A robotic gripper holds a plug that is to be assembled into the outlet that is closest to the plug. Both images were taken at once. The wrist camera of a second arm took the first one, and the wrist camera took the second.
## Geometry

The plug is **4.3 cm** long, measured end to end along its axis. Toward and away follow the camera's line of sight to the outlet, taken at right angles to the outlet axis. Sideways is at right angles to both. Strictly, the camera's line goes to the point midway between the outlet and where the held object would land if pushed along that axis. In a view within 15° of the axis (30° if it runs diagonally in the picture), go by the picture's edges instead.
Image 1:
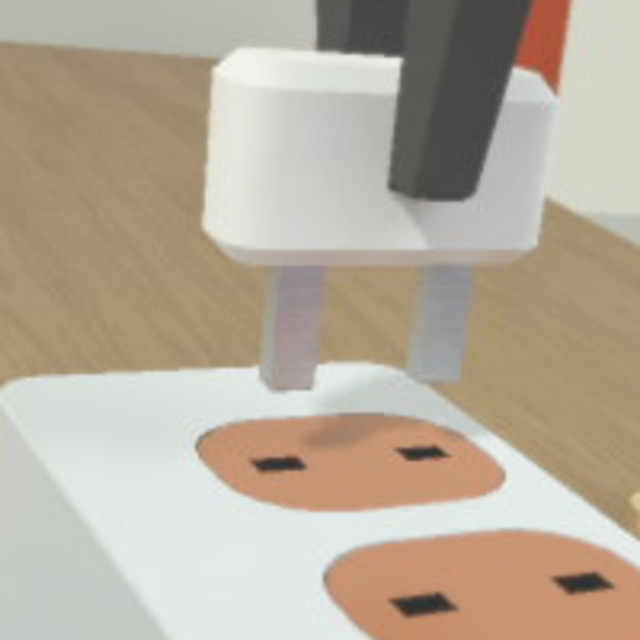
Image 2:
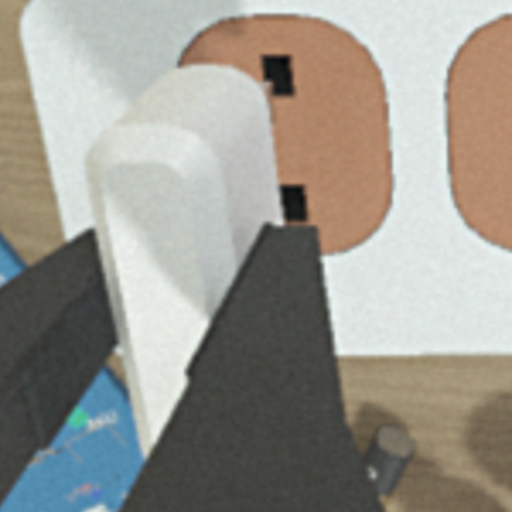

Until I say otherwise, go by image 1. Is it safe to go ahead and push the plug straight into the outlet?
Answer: Yes. It's lined up and straight, so guide it straight in.
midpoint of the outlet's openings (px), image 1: (352, 458)
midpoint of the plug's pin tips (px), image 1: (361, 383)
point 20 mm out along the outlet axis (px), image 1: (367, 320)
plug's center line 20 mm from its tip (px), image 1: (376, 239)
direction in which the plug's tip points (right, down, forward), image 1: [-0.14, 0.91, 0.39]
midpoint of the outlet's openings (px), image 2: (285, 142)
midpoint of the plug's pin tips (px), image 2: (268, 170)
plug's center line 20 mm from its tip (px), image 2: (230, 234)
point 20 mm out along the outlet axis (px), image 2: (253, 197)
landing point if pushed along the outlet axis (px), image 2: (285, 142)
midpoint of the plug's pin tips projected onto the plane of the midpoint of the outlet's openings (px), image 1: (352, 458)
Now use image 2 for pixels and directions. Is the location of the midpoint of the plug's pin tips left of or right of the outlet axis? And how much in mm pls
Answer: 0.0 mm
